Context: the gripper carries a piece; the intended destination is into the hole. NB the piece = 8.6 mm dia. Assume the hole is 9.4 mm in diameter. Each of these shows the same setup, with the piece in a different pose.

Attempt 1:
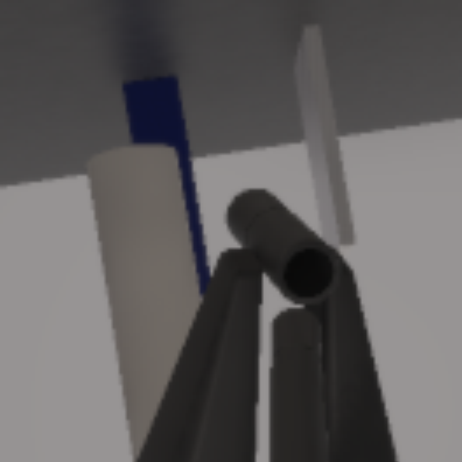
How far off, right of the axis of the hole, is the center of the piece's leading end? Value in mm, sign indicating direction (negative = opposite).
-5.9
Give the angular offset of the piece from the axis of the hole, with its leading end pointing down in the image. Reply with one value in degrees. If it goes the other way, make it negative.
-9
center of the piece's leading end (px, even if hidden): [295, 326]
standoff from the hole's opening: 12.4 mm

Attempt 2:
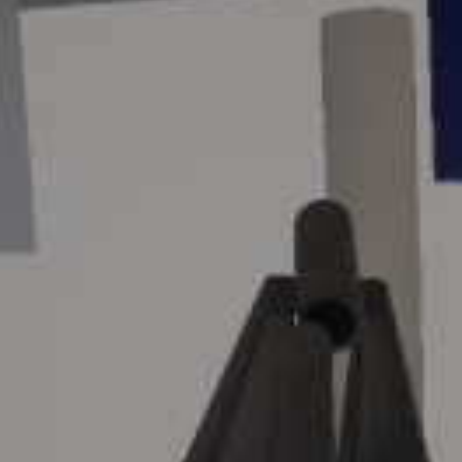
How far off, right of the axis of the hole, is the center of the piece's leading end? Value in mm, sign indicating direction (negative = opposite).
-4.4
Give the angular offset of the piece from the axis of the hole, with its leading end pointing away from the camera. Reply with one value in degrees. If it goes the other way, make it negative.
1
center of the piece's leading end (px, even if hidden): [306, 340]
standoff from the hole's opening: 6.0 mm

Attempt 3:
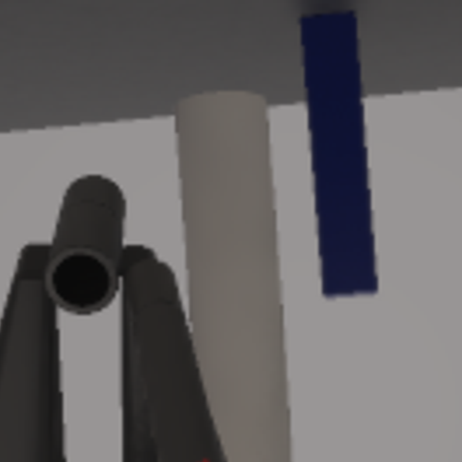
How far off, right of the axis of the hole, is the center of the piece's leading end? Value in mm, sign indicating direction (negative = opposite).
11.1
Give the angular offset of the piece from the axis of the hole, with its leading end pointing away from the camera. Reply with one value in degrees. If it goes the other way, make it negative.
-10
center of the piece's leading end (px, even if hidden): [149, 278]
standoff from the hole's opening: 0.9 mm

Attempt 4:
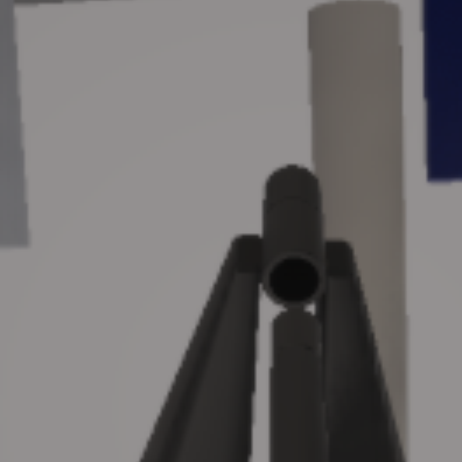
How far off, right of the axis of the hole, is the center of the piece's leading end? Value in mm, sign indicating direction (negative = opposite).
0.0
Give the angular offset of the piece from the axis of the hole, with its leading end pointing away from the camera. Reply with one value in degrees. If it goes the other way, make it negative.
0
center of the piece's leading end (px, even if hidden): [295, 326]
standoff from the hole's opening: 18.0 mm

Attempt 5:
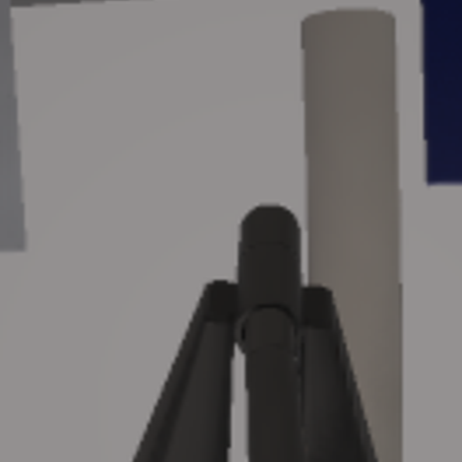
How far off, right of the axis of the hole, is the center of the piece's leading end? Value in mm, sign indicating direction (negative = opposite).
0.1
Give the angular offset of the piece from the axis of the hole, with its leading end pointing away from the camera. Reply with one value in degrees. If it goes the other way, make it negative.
0
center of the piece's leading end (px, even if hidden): [268, 327]
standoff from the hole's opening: 0.3 mm

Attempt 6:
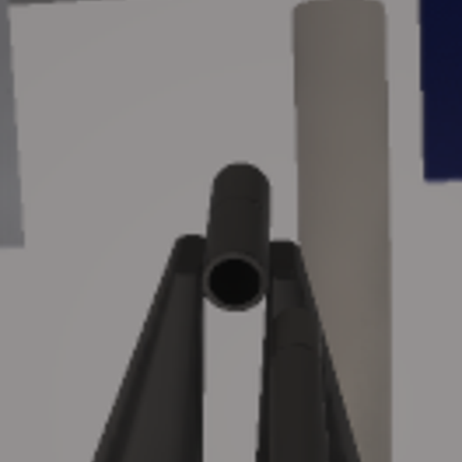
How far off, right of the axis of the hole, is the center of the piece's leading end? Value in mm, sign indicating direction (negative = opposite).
10.9
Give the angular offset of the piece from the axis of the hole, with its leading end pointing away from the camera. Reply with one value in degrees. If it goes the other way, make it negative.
0
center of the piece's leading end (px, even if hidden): [295, 326]
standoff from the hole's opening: 10.4 mm

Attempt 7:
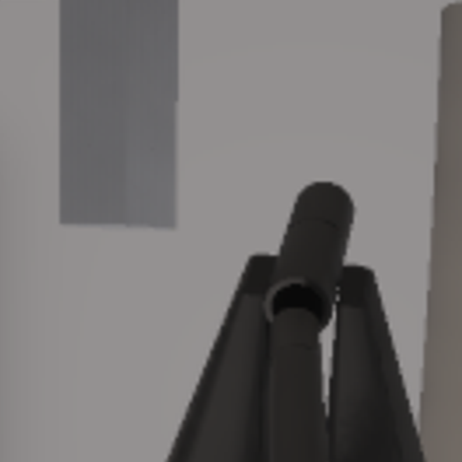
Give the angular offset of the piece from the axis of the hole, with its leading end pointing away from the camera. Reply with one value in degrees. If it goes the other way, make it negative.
2
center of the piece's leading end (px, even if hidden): [295, 326]
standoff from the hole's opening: 2.8 mm
